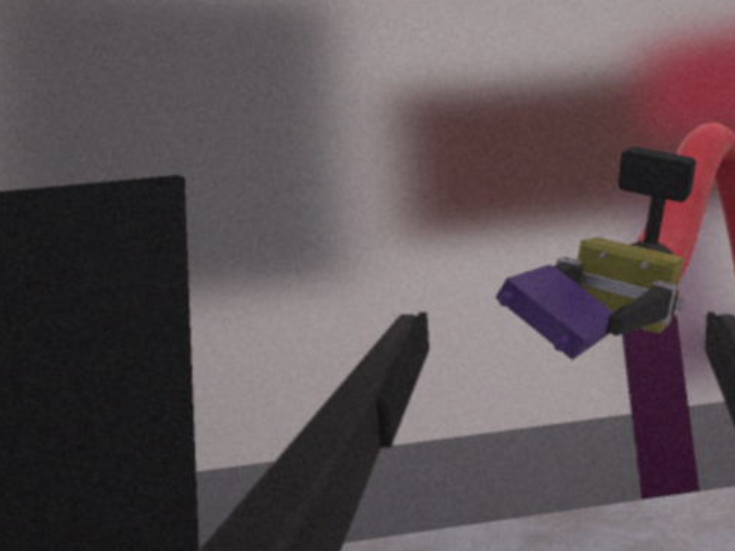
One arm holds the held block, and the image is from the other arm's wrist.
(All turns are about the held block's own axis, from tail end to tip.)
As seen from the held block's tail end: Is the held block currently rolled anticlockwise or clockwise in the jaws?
anticlockwise
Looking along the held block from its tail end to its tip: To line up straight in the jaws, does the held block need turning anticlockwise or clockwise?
clockwise
